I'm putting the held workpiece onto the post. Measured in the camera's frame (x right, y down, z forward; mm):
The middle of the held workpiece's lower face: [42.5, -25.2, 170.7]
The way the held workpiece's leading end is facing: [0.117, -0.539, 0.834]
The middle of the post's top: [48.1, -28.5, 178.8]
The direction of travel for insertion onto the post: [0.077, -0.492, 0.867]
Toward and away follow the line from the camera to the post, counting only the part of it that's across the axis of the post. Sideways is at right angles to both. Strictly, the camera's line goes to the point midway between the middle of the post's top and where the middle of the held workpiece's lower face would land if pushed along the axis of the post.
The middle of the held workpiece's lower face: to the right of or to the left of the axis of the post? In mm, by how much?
left, 3.9 mm
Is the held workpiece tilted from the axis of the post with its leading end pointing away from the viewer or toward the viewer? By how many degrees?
toward, 2°
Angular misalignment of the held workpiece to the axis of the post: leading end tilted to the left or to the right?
right
